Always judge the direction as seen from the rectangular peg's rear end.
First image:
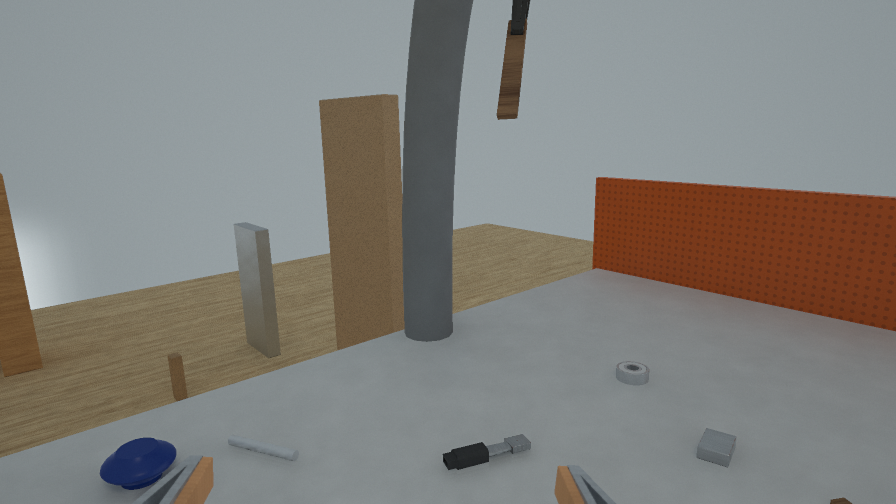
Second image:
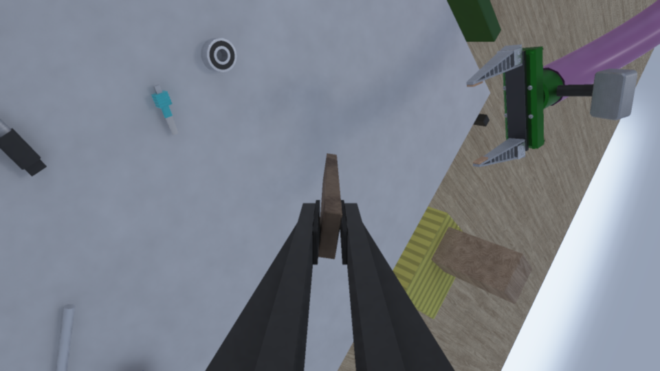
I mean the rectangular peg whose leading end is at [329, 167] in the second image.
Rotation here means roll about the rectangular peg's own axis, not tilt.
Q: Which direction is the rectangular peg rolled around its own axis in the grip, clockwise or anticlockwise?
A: Clockwise
